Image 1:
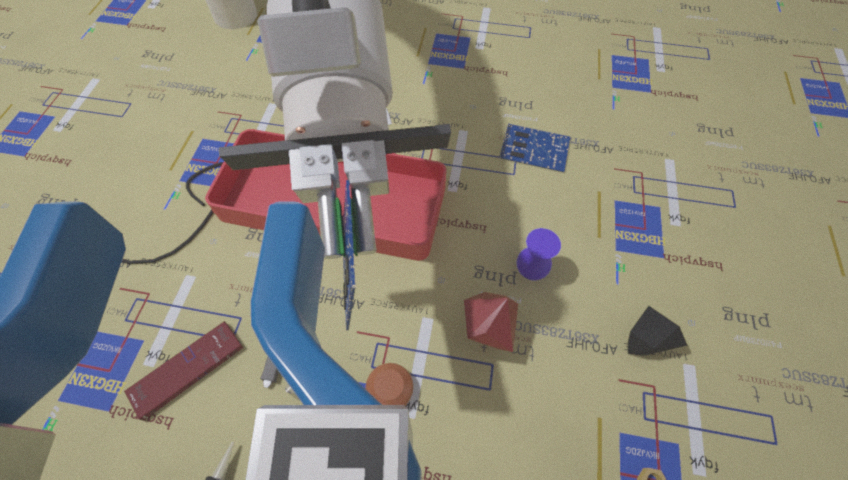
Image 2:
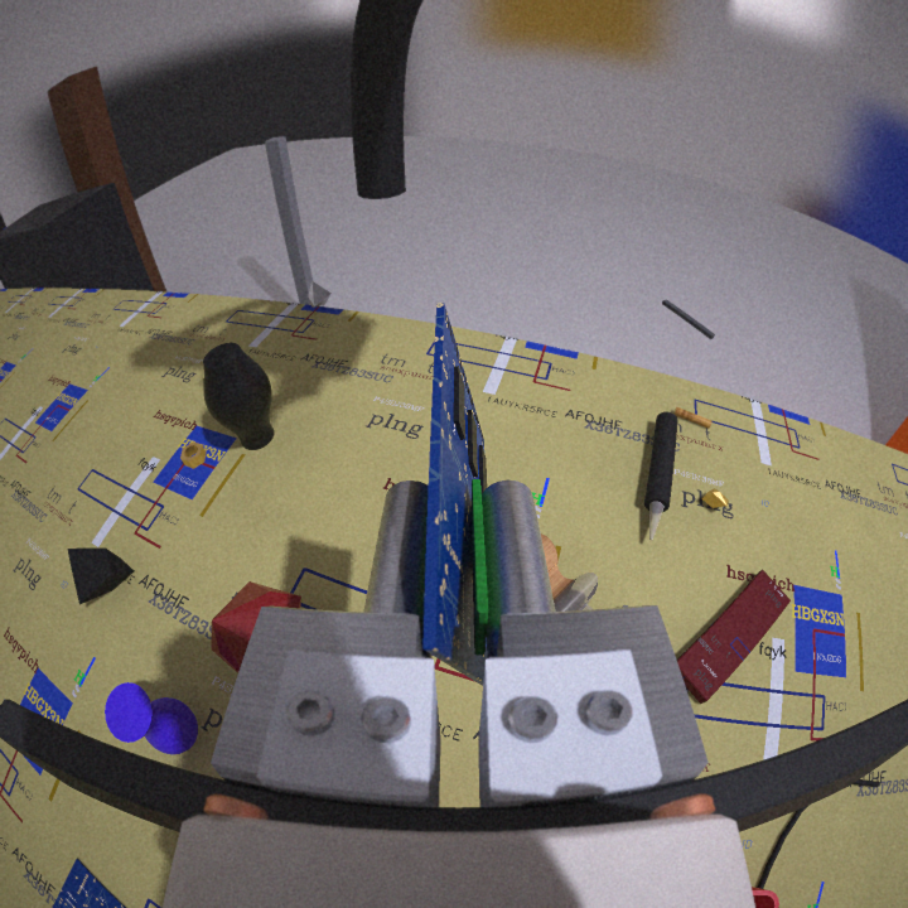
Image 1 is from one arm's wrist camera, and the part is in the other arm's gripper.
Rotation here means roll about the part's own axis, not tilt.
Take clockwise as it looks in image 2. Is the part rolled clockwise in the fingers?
no
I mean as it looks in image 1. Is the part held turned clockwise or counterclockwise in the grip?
clockwise
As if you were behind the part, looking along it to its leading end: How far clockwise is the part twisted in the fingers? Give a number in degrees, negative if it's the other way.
-12
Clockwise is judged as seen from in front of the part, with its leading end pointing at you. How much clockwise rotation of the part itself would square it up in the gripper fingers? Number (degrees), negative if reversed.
-12
